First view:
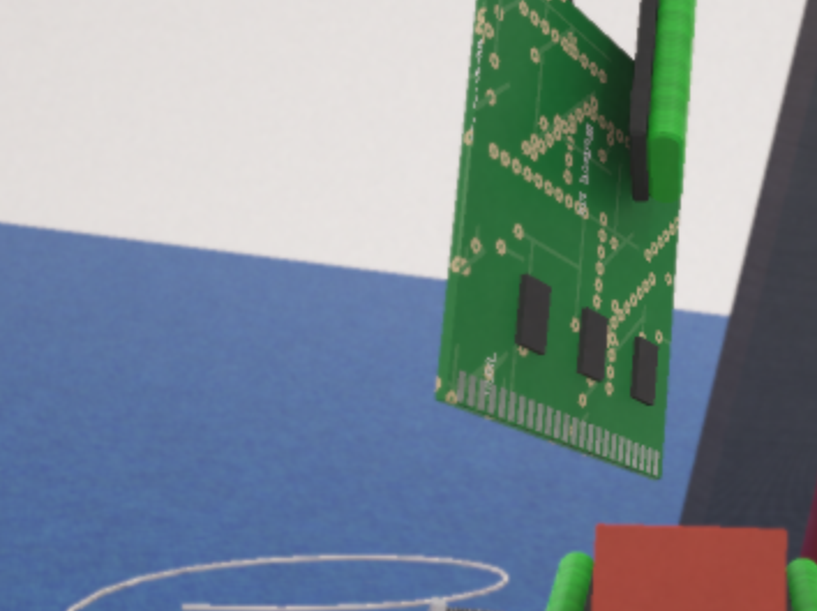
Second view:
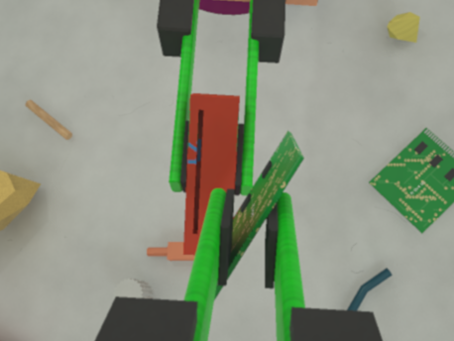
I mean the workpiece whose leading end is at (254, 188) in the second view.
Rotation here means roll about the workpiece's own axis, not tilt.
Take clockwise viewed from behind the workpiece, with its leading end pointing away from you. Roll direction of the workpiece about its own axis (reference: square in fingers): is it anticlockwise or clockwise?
Clockwise
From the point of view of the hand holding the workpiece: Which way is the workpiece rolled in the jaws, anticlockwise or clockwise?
Clockwise
